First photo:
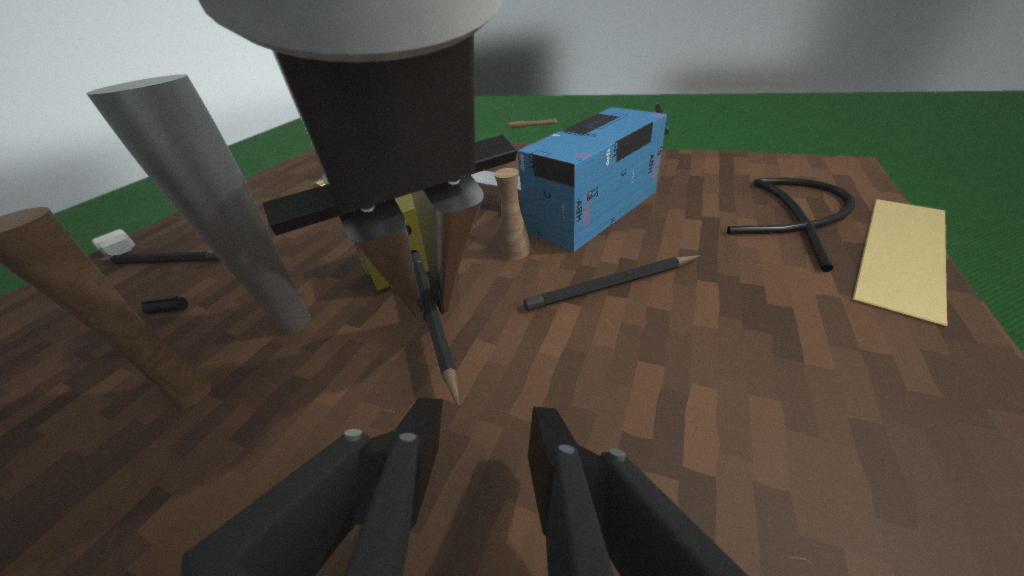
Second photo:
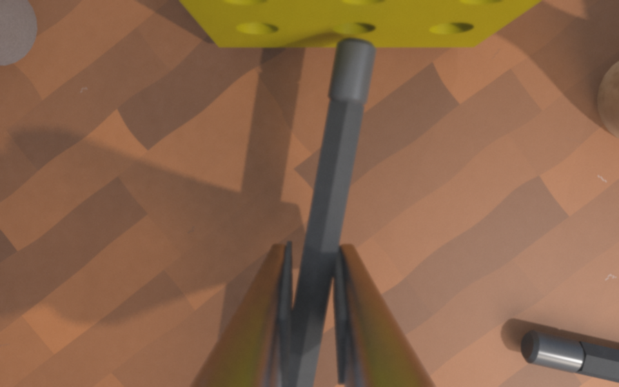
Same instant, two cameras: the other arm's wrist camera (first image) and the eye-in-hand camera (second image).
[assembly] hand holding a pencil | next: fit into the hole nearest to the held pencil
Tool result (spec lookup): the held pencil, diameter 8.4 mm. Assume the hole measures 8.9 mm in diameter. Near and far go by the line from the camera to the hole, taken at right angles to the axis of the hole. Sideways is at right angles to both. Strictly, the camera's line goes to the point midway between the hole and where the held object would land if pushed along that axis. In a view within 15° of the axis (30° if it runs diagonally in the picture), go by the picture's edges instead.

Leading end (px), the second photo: [357, 42]
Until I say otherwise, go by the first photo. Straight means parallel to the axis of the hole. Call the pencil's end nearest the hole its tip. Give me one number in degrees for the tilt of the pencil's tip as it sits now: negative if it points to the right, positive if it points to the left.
-9.8°
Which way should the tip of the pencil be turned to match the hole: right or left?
Left
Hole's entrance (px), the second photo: [354, 28]
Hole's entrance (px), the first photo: [413, 255]
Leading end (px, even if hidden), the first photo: [415, 256]
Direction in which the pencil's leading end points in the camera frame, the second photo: [0.17, -0.98, -0.09]
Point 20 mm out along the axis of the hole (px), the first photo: [422, 268]
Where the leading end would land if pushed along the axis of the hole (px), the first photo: [414, 255]
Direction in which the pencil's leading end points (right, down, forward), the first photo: [-0.34, -0.58, 0.74]
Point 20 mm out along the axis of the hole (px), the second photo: [353, 125]
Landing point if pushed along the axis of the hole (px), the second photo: [357, 28]
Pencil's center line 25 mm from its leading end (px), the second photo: [336, 160]
